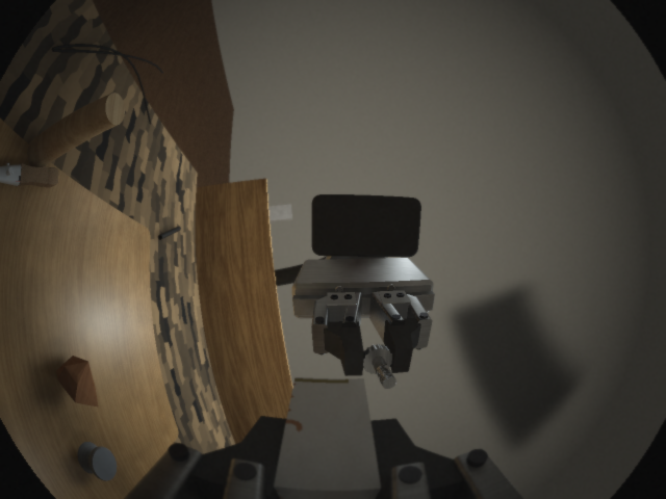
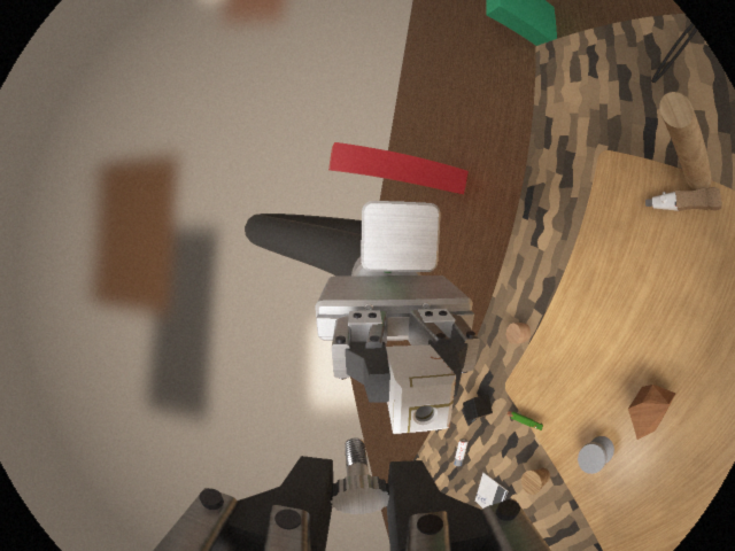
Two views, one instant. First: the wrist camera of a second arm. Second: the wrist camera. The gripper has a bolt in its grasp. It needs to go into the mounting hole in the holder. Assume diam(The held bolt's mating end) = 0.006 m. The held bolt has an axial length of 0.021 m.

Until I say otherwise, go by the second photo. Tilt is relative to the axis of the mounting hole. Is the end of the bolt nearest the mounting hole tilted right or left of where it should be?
left
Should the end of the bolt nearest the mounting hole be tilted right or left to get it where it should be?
right
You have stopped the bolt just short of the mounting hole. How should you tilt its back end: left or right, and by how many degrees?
Left, 4°
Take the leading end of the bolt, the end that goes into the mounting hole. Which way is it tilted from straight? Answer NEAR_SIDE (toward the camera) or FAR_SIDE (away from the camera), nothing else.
NEAR_SIDE
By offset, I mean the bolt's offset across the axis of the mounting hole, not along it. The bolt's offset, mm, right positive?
-23.3 mm
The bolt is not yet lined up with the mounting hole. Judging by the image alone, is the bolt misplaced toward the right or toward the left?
Toward the left
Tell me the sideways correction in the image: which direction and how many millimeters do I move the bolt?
Right, 23.3 mm
